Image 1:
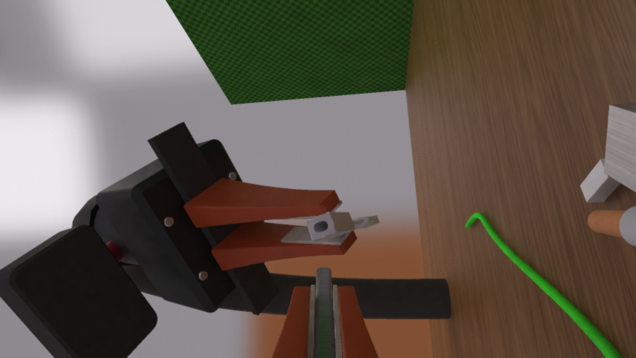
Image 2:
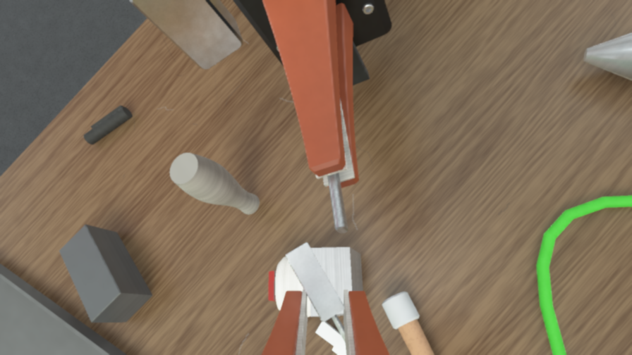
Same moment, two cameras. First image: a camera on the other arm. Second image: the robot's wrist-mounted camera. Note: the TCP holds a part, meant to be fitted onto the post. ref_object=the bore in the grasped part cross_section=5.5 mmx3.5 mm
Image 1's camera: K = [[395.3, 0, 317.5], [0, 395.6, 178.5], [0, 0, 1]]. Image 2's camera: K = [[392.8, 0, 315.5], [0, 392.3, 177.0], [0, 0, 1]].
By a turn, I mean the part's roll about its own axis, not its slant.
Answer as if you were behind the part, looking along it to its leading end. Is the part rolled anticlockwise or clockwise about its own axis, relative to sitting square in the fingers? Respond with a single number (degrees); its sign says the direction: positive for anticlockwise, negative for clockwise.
-5

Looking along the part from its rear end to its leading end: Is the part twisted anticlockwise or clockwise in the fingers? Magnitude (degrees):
Clockwise, 5°
